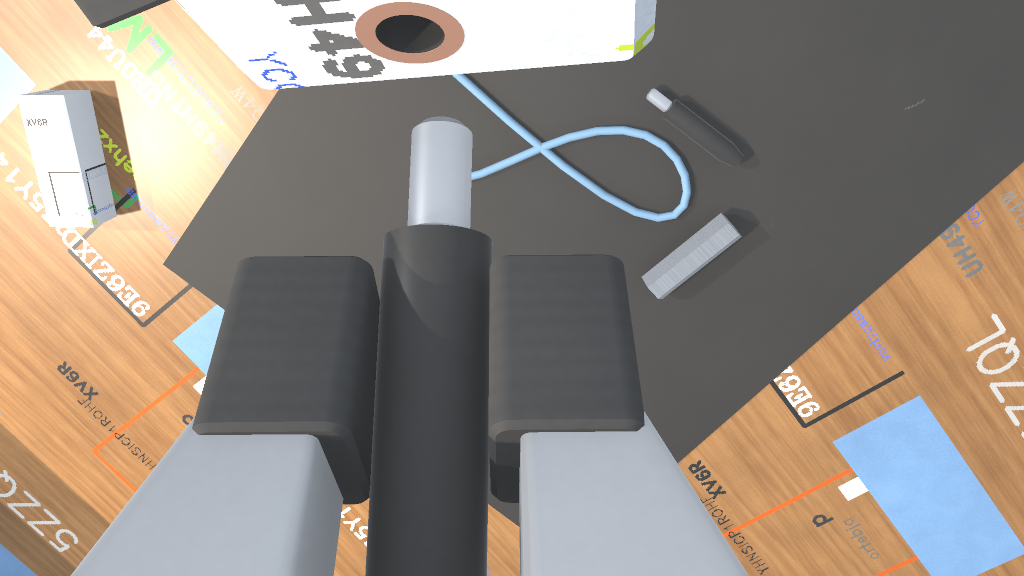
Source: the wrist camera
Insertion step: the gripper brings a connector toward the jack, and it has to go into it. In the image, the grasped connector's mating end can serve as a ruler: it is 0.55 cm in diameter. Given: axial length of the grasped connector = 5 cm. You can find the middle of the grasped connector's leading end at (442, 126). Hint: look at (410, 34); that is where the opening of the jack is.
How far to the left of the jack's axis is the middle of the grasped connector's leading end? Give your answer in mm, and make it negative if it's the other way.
-3.0

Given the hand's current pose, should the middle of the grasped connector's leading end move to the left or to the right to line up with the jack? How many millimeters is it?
Left, 3.0 mm

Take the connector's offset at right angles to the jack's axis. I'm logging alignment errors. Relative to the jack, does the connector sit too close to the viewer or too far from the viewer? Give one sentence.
It sits too far from the viewer.

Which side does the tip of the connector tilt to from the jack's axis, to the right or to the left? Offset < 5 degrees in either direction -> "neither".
neither
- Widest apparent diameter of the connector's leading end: 42 px
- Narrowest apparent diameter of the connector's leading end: 19 px
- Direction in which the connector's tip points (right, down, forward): [0.01, -0.97, 0.24]
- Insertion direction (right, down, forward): [-0.01, -0.97, 0.24]
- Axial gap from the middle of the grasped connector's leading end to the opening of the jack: 6.8 mm
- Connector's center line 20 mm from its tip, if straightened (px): (439, 343)
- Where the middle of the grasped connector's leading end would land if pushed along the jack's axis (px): (443, 58)
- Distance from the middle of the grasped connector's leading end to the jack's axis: 4.8 mm
